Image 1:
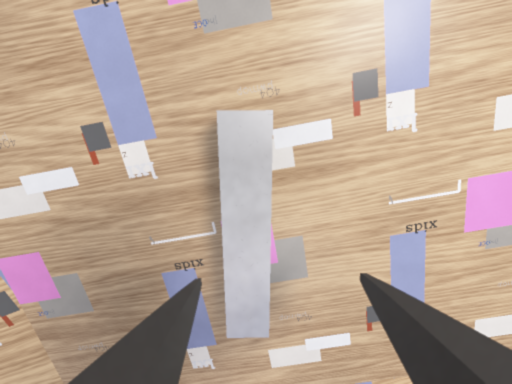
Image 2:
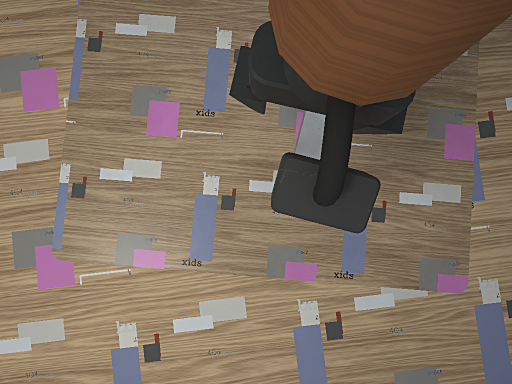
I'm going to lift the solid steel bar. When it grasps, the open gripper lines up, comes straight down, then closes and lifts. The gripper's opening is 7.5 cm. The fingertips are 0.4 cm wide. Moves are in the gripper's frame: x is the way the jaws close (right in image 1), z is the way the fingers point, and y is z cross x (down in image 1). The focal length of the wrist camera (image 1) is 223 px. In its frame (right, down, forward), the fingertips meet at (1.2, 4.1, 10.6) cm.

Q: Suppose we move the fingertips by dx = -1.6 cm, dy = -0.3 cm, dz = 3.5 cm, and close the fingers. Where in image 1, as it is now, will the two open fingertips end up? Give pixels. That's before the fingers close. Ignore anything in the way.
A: (187, 240) and (308, 237)

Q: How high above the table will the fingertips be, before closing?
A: 1.9 cm

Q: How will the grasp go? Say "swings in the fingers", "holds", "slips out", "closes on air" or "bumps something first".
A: holds
